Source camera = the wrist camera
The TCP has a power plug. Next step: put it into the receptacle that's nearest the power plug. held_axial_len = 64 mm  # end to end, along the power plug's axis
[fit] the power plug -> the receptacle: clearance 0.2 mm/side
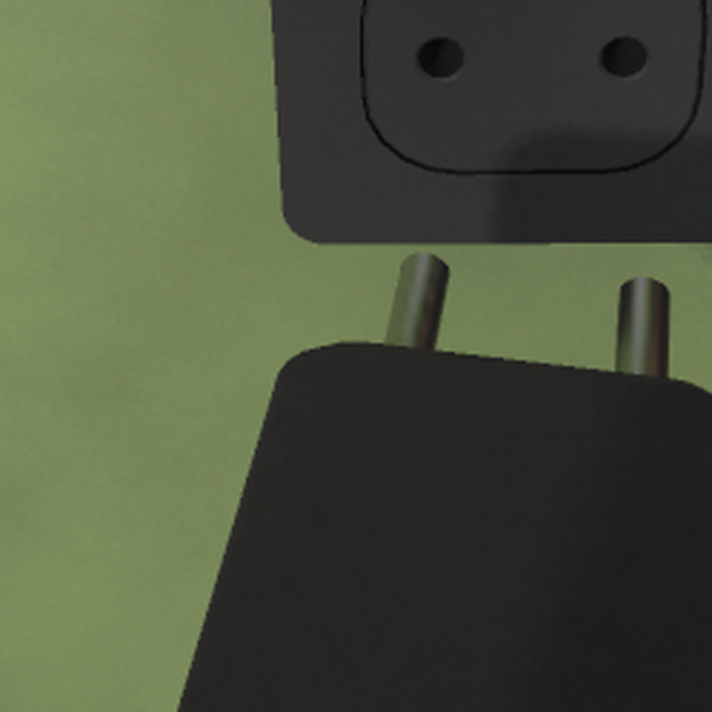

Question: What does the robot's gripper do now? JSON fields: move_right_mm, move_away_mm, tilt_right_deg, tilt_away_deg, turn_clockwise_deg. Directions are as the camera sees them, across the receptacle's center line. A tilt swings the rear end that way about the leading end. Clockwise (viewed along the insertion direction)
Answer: {"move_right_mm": 2.1, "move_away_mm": -4.5, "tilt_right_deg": 10, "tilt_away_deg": -8, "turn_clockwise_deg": 0}
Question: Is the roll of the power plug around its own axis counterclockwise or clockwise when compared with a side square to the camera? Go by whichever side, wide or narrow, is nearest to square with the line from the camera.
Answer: counterclockwise
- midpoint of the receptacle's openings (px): [532, 59]
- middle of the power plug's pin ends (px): [534, 278]
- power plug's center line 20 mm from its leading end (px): [508, 484]
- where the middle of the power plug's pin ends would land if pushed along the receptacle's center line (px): [517, 98]
